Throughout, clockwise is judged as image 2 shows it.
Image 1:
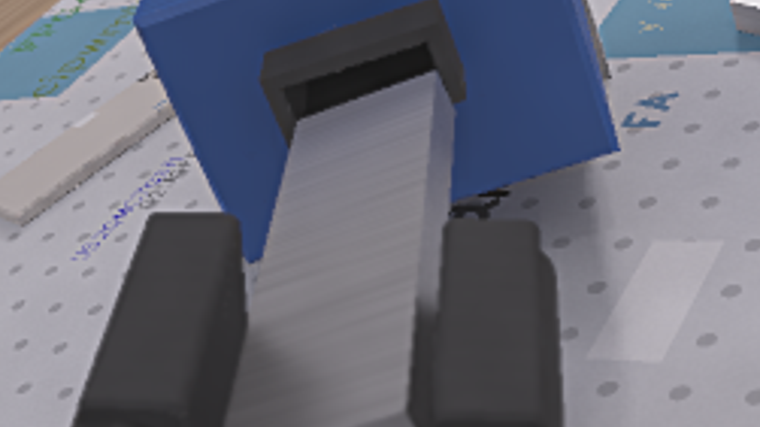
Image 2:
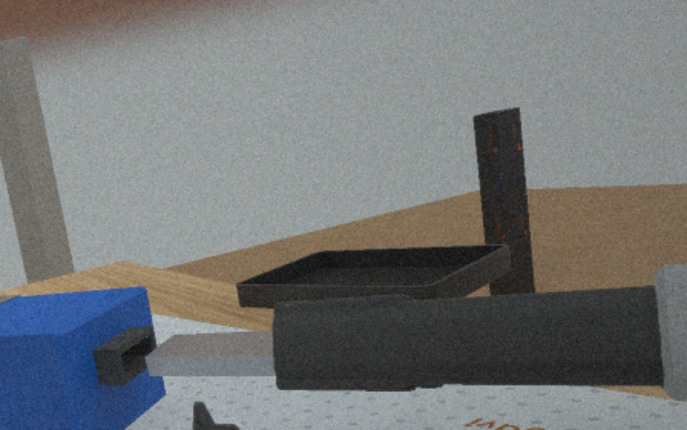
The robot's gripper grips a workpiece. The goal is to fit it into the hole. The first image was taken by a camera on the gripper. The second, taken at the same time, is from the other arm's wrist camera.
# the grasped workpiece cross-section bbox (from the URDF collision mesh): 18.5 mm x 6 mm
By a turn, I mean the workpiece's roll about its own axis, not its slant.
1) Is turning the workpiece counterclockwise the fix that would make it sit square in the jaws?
No
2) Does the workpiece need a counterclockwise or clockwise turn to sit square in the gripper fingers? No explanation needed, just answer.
Clockwise
